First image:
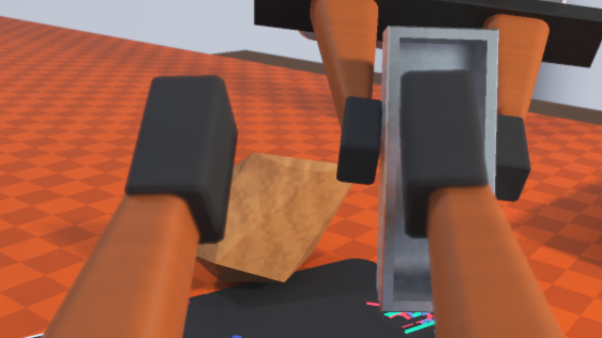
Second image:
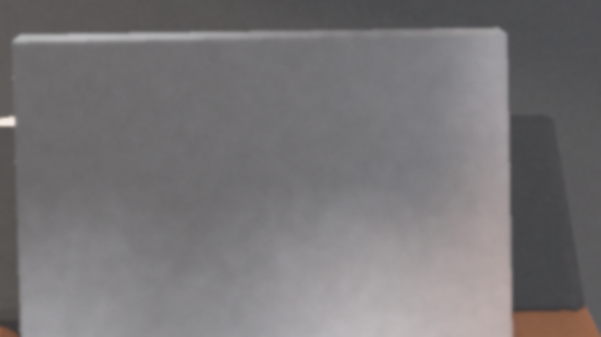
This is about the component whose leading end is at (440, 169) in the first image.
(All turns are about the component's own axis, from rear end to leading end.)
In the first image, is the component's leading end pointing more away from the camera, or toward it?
Toward

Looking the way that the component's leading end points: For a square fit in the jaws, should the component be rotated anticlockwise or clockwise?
Anticlockwise
